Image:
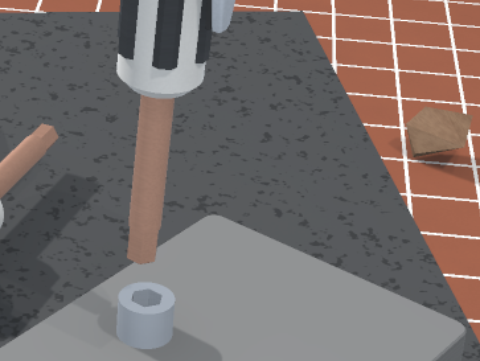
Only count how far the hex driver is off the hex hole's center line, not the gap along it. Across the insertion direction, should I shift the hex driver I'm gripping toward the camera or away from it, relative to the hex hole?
I should shift it toward the camera.
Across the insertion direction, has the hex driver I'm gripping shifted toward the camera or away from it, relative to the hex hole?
It has shifted away from the camera.
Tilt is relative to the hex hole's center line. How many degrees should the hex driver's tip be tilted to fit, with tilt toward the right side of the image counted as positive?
2°
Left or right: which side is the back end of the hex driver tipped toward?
Right
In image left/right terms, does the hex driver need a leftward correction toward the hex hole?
No
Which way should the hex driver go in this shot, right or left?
It should go right.
